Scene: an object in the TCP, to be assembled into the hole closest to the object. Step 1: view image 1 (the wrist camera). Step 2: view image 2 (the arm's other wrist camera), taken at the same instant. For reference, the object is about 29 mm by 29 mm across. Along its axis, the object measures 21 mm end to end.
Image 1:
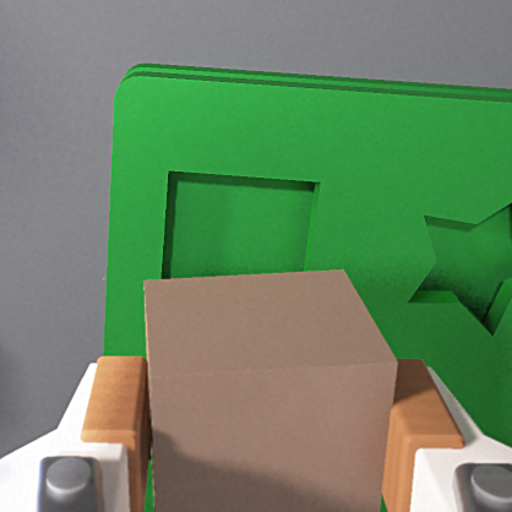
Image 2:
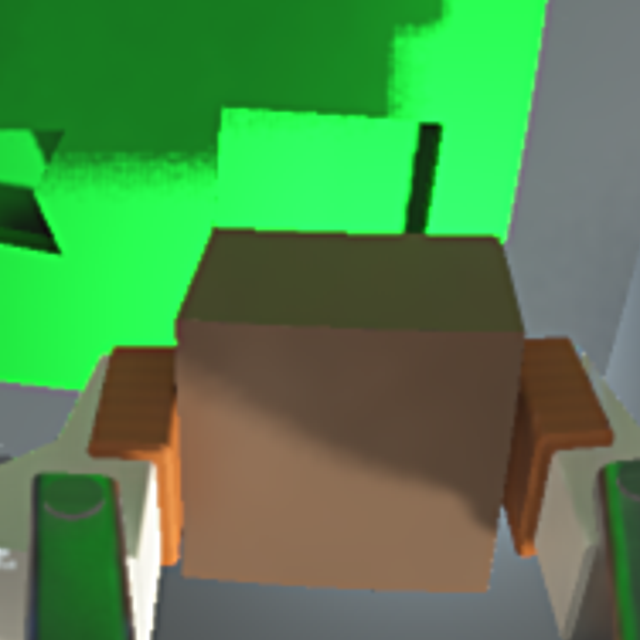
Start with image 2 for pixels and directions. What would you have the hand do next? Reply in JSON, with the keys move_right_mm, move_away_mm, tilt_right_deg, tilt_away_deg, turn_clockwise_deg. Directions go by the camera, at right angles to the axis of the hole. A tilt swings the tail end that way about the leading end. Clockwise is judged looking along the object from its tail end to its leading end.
{"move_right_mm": -1.3, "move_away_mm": 1.3, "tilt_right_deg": 6, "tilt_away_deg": 5, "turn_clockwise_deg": 5}
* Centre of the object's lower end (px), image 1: (242, 357)
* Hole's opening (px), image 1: (237, 245)
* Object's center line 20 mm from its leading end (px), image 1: (270, 461)
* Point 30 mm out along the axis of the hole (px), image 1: (247, 326)
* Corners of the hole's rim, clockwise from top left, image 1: (168, 170), (320, 182), (302, 317), (159, 305)
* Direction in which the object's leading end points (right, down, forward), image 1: [-0.06, -0.36, 0.93]
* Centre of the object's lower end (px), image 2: (351, 356)
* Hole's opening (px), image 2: (322, 215)
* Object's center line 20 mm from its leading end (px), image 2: (342, 465)
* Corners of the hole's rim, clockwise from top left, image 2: (221, 107), (444, 123), (413, 312), (207, 300)
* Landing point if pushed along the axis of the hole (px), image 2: (331, 206)
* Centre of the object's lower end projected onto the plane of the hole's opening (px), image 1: (231, 252)
